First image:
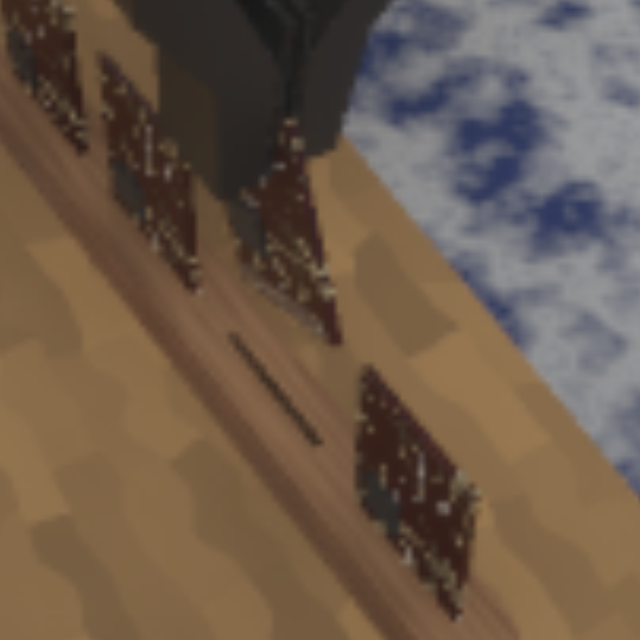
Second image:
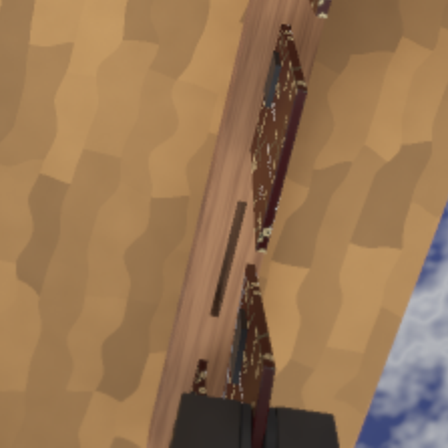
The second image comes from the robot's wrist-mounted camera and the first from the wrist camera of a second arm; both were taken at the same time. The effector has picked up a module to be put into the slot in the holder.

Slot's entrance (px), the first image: (273, 388)
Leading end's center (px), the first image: (291, 311)
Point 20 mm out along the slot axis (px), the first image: (272, 304)
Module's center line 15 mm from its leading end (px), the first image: (272, 227)
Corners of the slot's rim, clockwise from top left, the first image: (224, 335), (234, 330), (324, 442), (314, 448)
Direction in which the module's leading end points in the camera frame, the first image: [0.14, 0.75, 0.65]
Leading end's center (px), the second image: (236, 341)
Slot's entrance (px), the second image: (228, 260)
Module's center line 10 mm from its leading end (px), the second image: (239, 370)
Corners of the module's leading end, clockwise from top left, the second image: (246, 262), (254, 264), (227, 421), (218, 420)
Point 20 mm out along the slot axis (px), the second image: (226, 334)
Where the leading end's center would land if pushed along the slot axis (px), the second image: (236, 269)
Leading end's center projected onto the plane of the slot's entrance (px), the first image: (291, 390)
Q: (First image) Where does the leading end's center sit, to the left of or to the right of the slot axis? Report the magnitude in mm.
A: 3 mm right
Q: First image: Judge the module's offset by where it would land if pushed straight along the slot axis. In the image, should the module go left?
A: Yes
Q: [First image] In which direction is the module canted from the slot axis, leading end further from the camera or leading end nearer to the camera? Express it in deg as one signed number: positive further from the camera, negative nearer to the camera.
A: -14.7
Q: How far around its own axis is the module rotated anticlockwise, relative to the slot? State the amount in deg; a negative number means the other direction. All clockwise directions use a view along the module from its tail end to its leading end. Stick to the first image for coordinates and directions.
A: 1.5
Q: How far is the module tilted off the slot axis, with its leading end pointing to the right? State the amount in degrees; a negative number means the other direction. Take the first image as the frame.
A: 10.7
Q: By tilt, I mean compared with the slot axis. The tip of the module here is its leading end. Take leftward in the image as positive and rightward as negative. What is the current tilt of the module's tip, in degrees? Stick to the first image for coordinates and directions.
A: -10.7°
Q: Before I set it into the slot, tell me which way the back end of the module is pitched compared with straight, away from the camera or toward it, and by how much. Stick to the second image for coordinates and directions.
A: Toward the camera by 17.9°
